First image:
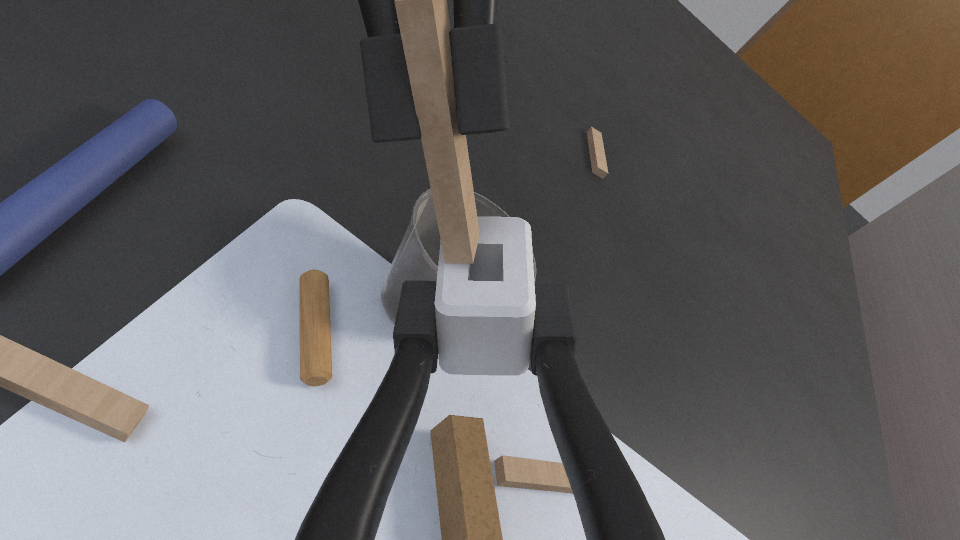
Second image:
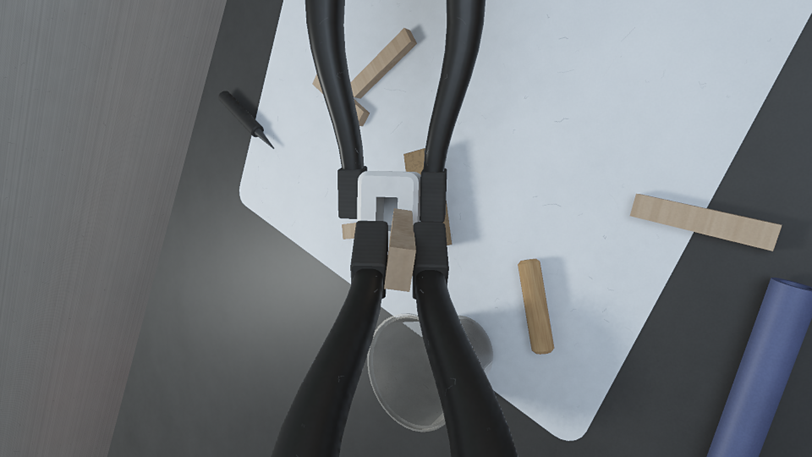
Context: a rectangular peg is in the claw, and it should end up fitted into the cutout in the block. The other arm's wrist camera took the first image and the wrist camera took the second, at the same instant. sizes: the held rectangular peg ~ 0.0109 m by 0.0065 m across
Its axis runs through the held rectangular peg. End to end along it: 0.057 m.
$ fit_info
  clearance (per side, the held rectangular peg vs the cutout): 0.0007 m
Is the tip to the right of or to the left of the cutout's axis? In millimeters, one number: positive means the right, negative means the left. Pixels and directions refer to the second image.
5.4
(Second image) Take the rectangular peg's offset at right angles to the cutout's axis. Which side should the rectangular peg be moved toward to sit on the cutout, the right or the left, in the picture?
left
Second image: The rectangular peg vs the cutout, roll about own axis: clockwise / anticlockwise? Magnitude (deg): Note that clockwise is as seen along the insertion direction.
clockwise, 7°
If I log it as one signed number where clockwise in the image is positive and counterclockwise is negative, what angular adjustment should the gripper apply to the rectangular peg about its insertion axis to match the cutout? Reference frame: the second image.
-7°
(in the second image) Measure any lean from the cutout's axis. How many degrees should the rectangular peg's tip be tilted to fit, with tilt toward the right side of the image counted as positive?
7°
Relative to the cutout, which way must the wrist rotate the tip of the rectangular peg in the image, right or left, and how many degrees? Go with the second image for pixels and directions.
Right, 7 degrees
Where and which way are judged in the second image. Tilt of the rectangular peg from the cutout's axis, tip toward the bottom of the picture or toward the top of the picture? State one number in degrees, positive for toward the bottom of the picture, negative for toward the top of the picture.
-5
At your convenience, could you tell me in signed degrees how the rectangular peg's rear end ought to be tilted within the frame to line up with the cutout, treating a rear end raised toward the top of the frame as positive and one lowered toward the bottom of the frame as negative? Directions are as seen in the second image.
+5°
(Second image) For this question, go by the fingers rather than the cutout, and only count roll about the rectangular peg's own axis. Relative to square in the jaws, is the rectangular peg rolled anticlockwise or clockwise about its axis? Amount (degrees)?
clockwise, 7°
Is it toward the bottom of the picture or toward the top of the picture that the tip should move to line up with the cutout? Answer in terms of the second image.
up
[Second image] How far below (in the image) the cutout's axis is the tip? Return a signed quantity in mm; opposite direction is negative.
3.5
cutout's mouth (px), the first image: (486, 261)
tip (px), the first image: (463, 248)
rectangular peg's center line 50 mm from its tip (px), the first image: (426, 31)
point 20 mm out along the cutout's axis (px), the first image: (487, 192)
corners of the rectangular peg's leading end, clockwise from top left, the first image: (453, 234), (479, 234), (473, 263), (445, 263)
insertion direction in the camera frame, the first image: [-0.01, 0.71, 0.71]
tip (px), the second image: (400, 224)
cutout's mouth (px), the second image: (386, 214)
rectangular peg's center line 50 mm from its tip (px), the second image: (400, 262)
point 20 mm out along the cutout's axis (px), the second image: (377, 219)
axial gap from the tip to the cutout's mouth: 1.0 mm
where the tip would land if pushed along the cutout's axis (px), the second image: (401, 223)
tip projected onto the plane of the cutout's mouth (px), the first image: (463, 251)
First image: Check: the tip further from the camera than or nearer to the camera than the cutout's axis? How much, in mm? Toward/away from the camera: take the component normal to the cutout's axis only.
further, 3.5 mm
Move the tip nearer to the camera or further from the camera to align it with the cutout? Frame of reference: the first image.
nearer
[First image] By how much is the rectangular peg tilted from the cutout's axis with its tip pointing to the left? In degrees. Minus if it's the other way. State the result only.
-7
